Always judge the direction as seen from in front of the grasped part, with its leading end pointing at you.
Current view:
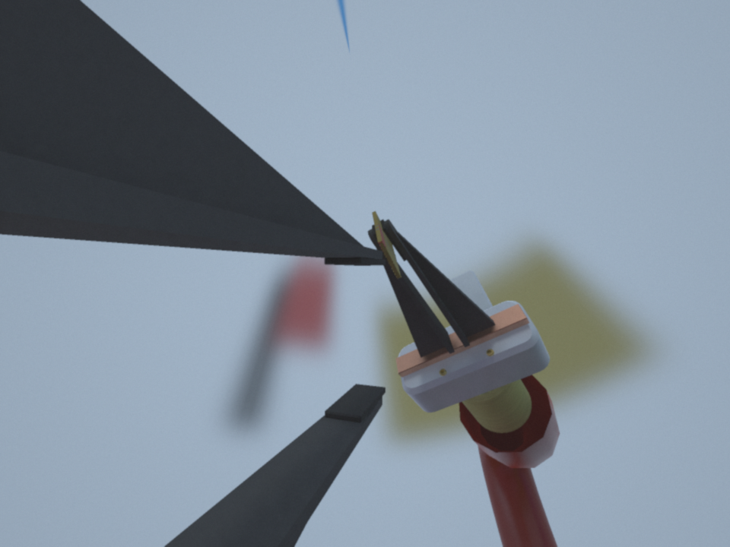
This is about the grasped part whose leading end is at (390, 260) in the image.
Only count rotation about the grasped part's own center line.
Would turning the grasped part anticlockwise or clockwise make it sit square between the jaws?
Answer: Anticlockwise
